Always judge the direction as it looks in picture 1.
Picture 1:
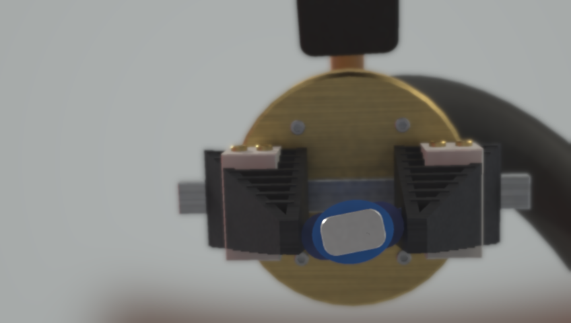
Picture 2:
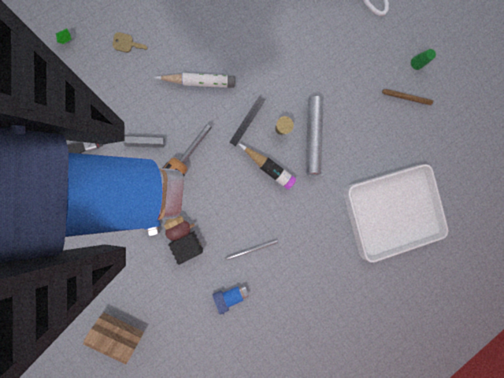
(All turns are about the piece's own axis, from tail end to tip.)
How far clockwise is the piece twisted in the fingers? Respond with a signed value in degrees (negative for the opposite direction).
-10
